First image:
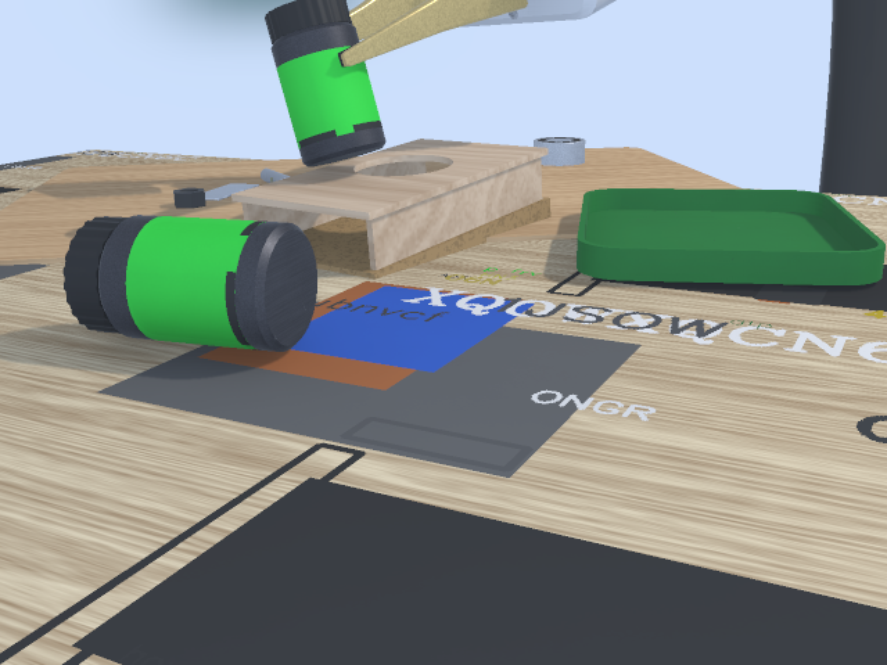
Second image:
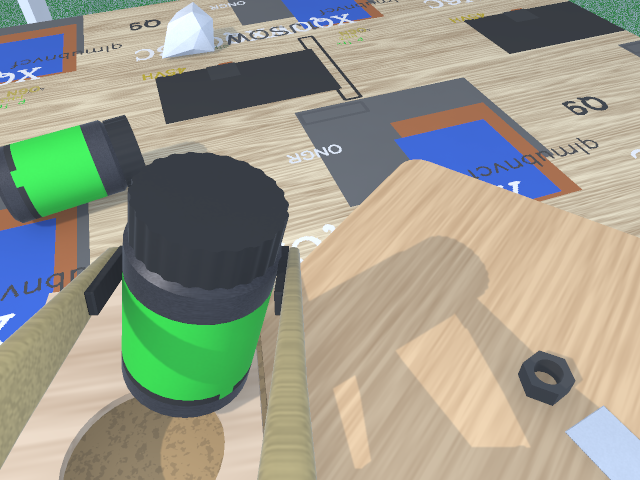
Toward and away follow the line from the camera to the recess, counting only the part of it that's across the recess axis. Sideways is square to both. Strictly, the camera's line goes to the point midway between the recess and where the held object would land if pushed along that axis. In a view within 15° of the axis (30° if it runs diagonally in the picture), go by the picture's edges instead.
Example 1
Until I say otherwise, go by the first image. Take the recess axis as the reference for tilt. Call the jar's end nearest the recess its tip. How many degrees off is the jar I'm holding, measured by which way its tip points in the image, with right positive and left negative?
10°
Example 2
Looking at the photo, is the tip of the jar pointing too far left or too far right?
It's pointing too far right.
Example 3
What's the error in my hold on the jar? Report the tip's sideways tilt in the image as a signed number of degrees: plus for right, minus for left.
10°
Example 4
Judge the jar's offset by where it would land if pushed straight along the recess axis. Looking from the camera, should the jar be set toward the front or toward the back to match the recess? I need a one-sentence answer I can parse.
It should be set toward the back.
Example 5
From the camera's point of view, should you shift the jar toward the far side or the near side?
The far side
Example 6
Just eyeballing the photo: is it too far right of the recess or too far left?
It's too far left.
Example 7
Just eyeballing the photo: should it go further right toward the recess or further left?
It should go further right.
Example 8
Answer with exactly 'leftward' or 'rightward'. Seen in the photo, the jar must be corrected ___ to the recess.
rightward
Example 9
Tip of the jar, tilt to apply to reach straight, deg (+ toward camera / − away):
-14°
